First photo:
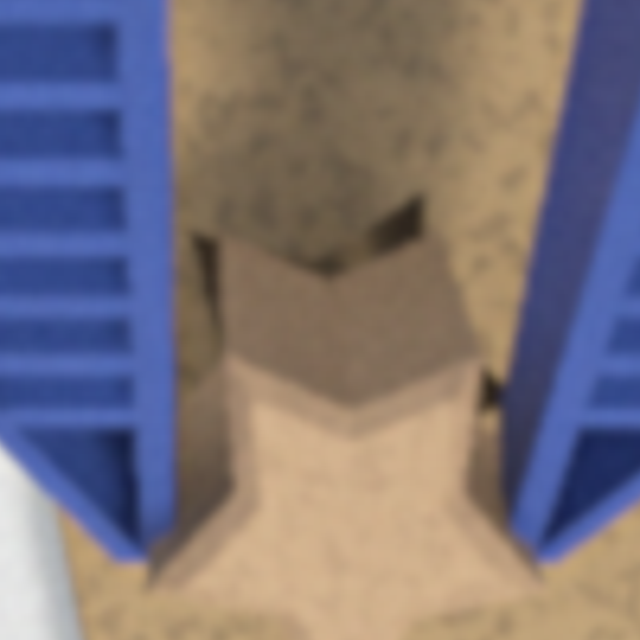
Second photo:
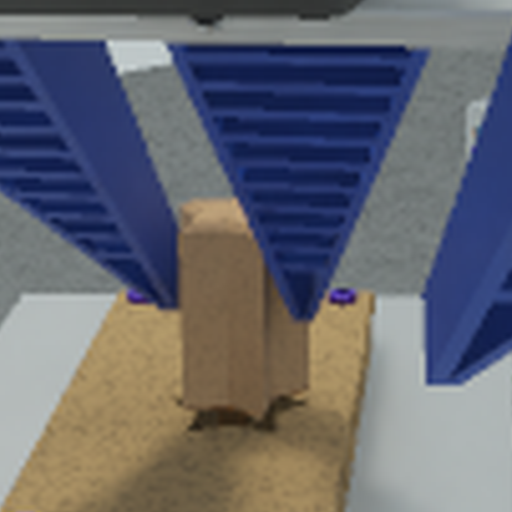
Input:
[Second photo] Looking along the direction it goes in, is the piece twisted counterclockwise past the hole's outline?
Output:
No.
